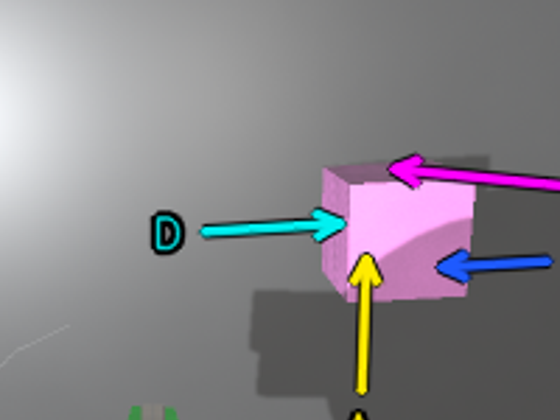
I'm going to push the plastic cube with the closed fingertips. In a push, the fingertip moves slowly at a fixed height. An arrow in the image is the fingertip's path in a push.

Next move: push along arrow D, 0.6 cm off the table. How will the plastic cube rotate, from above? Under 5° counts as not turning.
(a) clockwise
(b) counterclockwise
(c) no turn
c
